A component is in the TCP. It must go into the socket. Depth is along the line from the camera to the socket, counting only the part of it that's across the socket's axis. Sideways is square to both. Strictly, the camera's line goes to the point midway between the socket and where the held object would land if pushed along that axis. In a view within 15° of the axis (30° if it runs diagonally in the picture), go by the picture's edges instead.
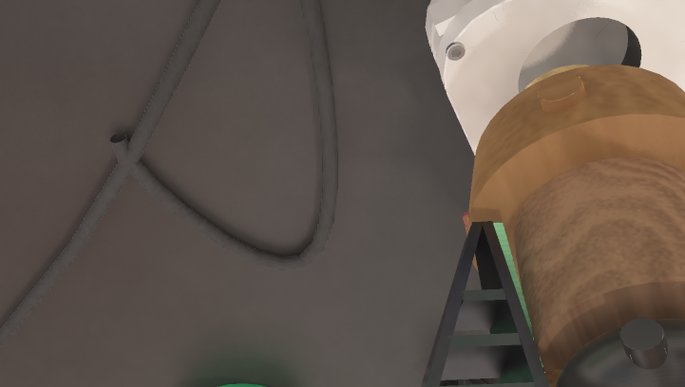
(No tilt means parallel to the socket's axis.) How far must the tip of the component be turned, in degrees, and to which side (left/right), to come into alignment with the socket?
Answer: 6 degrees, left

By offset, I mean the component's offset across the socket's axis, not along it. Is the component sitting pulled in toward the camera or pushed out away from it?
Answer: Pushed out away from the camera, 2 mm.

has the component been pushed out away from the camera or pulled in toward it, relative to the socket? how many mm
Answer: pushed out away from the camera, 2 mm

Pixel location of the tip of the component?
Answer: (567, 112)

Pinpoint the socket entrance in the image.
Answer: (578, 73)

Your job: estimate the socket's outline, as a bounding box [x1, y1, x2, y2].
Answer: [518, 17, 641, 122]

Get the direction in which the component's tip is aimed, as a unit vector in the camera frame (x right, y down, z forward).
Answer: [0.13, -0.67, 0.73]

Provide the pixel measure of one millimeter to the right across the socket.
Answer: 4.9

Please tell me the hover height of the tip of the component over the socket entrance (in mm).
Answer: 8 mm

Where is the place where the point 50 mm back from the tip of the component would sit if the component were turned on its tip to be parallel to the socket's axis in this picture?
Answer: (661, 274)

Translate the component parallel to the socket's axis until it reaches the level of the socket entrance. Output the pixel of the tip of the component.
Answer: (556, 92)
